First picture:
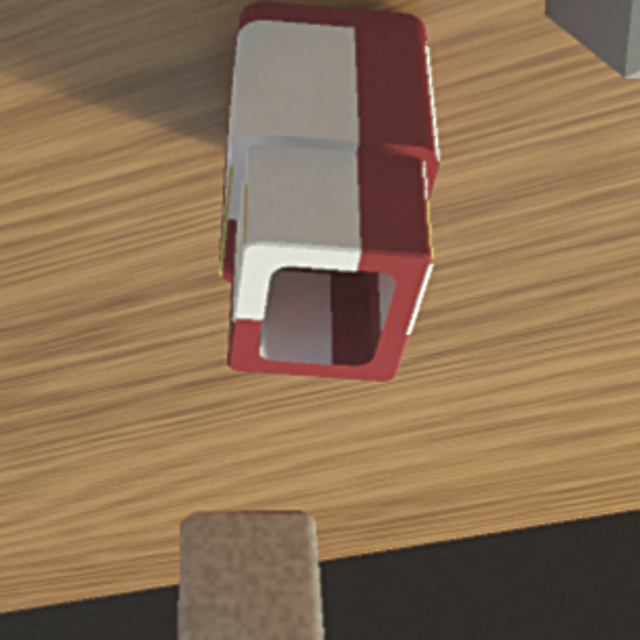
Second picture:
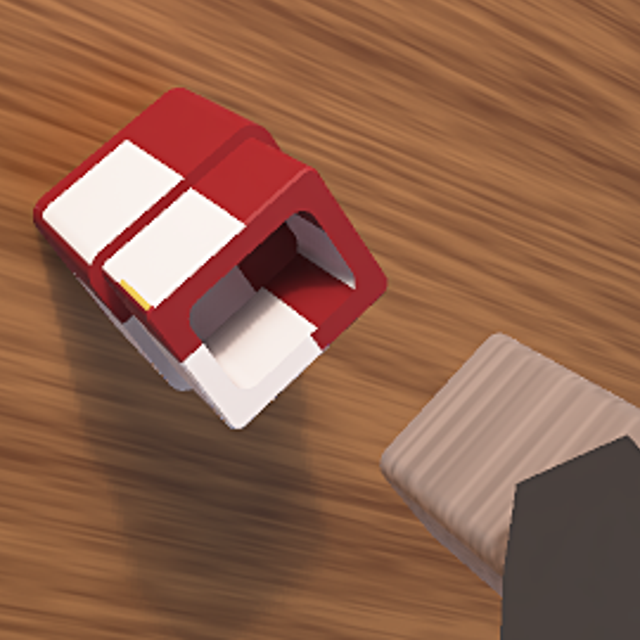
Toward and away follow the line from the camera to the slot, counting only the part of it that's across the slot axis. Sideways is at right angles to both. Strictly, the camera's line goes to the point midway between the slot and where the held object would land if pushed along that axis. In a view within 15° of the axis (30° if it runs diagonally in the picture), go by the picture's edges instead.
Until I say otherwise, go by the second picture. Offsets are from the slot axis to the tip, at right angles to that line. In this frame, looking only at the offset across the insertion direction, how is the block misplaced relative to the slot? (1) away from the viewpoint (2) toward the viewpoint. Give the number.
1

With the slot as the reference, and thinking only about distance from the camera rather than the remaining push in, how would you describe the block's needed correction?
Closer to the camera

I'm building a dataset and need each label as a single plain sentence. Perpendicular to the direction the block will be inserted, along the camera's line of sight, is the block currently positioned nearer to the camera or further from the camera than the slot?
It is positioned further from the camera.

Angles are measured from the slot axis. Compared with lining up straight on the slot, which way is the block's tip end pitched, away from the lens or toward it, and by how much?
Away from the lens, 3°

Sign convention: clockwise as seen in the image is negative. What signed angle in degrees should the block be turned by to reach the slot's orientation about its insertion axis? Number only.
-3

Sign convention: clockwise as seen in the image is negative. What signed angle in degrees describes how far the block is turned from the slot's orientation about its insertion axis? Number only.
3
